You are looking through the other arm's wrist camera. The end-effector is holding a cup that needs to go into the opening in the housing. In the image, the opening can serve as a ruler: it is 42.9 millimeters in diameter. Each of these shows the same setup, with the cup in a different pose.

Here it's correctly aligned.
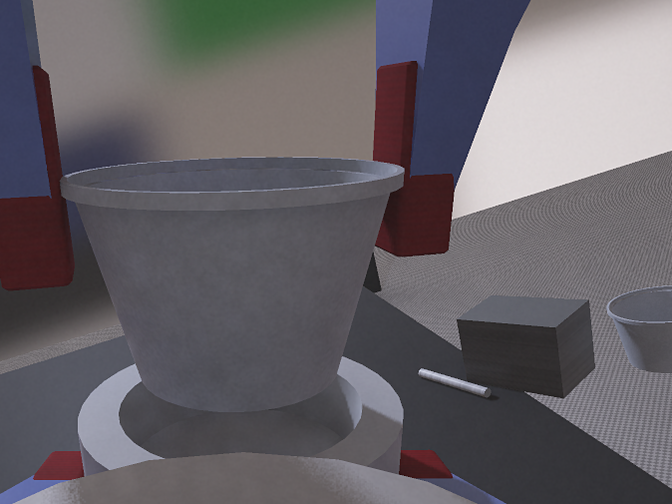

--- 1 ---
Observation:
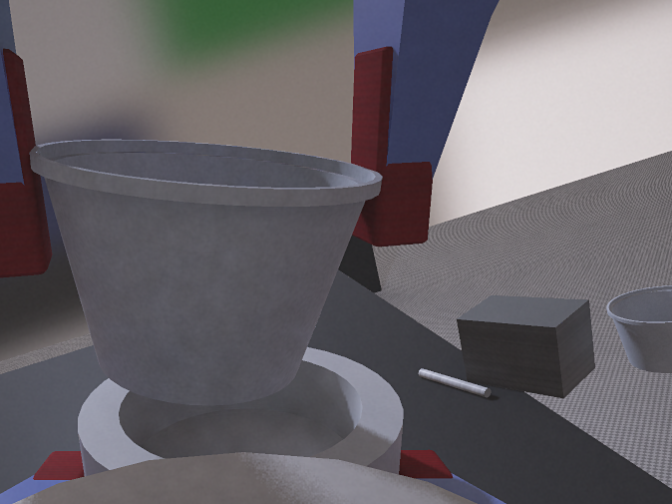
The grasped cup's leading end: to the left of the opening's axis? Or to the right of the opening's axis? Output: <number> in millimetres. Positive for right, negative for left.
-6.7
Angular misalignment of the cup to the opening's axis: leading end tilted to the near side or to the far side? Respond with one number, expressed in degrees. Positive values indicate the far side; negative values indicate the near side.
2.1

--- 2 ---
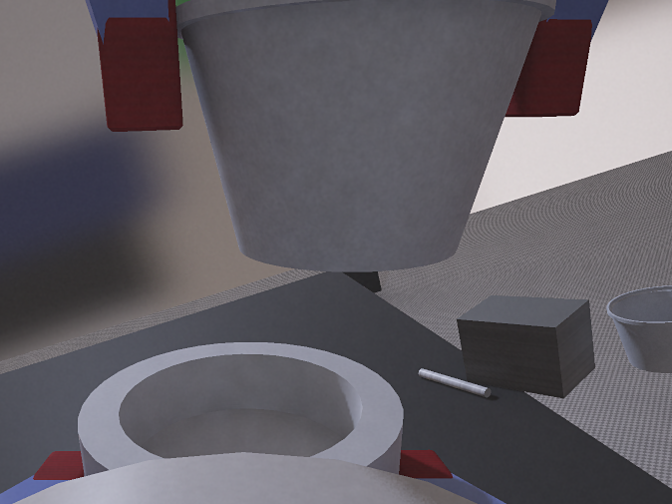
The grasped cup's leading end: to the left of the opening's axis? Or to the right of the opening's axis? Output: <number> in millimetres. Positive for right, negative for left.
17.6
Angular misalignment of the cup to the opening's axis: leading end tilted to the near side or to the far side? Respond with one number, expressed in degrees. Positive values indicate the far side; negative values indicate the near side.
0.0

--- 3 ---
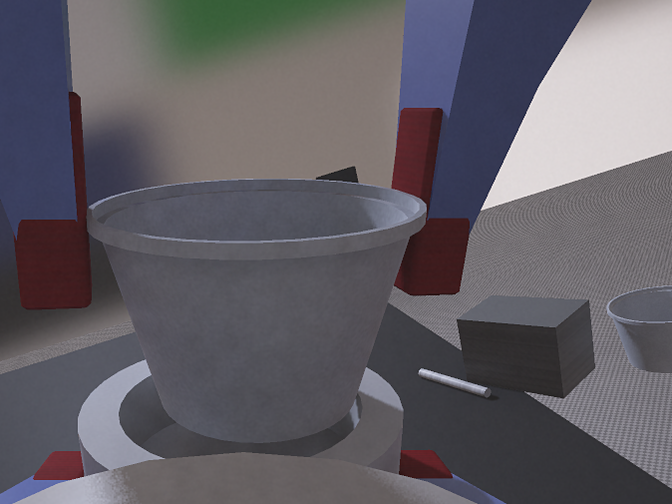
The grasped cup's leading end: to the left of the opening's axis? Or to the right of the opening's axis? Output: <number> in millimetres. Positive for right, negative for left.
3.1
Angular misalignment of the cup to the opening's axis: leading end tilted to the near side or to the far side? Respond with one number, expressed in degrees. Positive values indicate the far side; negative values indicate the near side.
1.9

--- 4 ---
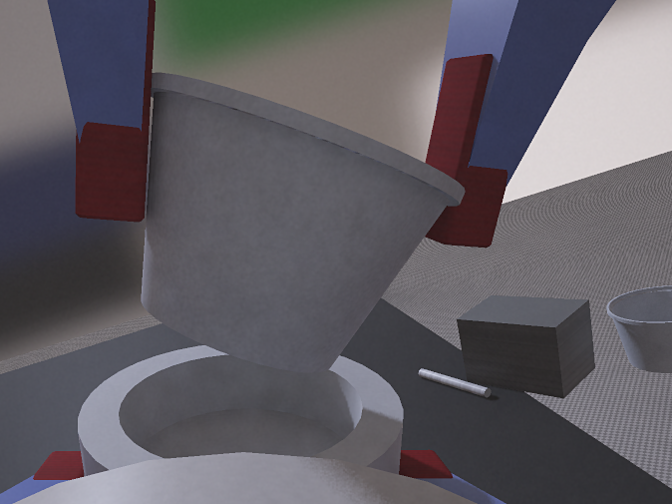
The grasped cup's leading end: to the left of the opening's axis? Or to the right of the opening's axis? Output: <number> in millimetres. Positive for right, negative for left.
0.0
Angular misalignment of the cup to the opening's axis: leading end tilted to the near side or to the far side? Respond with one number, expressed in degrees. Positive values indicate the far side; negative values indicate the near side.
-6.2

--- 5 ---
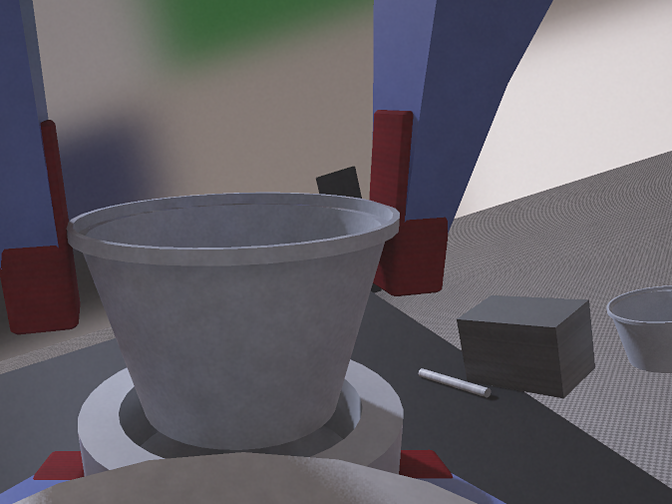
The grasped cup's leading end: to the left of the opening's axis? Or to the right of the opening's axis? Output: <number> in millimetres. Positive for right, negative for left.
0.0
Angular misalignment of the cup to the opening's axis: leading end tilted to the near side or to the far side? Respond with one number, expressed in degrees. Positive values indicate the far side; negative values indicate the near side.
-0.2

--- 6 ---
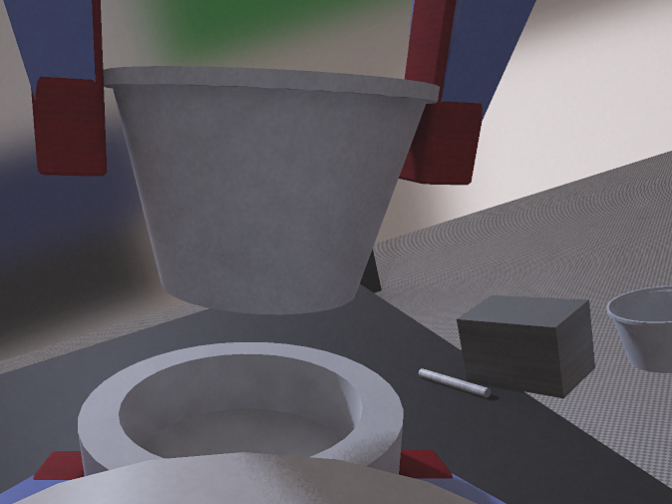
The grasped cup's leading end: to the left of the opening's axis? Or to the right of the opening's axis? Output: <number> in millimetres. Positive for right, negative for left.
3.8
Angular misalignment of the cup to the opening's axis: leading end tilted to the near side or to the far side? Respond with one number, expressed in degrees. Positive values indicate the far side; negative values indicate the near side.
-0.7

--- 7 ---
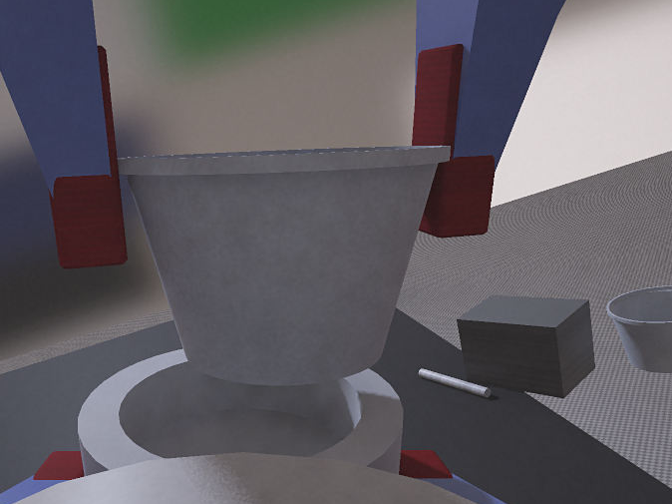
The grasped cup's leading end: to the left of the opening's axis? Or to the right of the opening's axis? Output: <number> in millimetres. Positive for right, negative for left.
7.7
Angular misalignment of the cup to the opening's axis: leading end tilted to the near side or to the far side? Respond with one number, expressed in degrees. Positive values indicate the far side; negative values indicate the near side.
-3.1
